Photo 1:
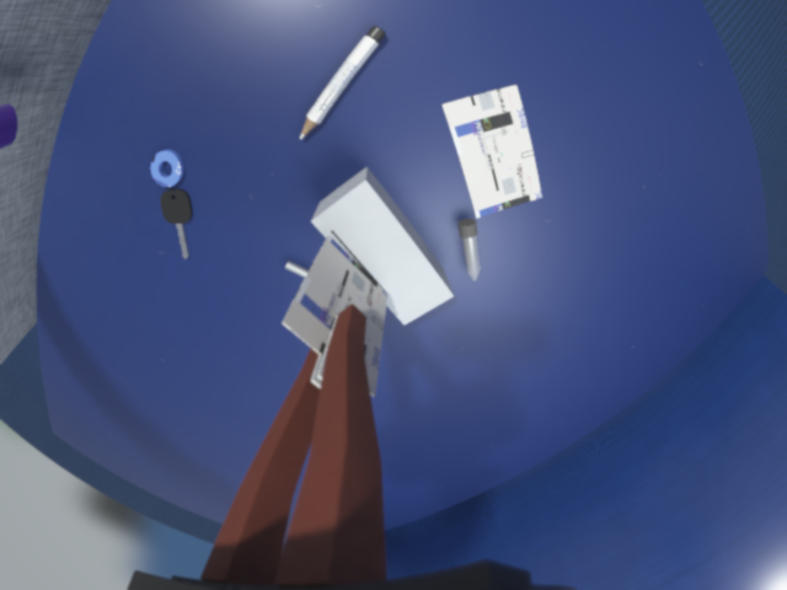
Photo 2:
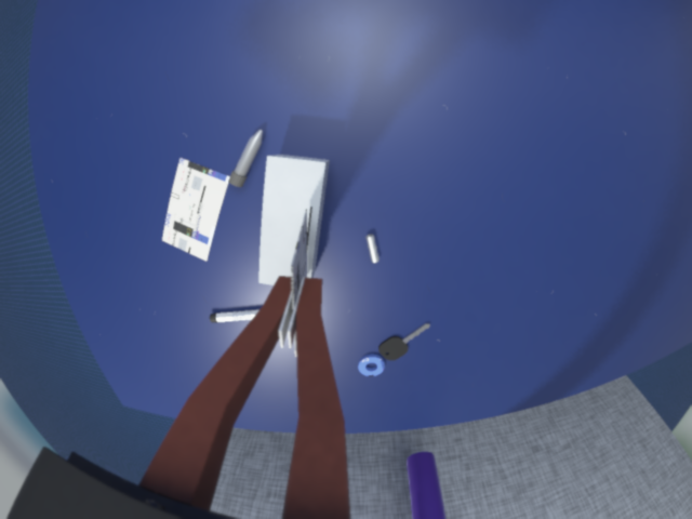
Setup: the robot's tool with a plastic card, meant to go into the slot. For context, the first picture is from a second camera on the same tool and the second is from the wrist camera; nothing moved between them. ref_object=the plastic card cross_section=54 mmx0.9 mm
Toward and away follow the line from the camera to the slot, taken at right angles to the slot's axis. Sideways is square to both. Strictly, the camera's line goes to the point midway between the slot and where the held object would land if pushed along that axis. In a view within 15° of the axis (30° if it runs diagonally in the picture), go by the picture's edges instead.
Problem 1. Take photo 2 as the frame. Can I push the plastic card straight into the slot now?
No. Tilt the plastic card's back end 5.5 degrees left and 2.3 degrees to the near side, pivoting on its tip. Turn it 5.4 degrees clockwise, as seen from its back end. Then guide it straight in.
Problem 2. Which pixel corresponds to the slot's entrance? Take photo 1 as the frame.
[359, 262]
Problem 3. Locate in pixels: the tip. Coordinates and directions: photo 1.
[358, 265]
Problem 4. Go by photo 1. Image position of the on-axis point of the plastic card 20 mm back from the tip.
[354, 281]
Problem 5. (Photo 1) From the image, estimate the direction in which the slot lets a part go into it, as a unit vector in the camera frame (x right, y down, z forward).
[-0.03, -0.55, 0.84]
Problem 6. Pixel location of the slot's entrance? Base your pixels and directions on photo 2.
[307, 242]
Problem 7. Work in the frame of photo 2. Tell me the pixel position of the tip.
[306, 244]
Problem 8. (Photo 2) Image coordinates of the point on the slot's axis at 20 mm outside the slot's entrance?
[302, 252]
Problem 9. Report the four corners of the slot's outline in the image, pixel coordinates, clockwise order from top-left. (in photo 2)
[310, 207], [312, 207], [304, 275], [302, 274]
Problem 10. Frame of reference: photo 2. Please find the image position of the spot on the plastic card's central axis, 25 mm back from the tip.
[303, 259]
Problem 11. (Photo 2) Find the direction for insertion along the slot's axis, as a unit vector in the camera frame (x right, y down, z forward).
[0.04, -0.36, 0.93]
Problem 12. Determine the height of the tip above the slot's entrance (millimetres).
4
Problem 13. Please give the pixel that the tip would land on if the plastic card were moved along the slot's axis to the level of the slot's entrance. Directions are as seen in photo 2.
[307, 242]
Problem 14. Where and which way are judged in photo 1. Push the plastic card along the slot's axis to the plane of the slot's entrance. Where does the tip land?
[359, 262]
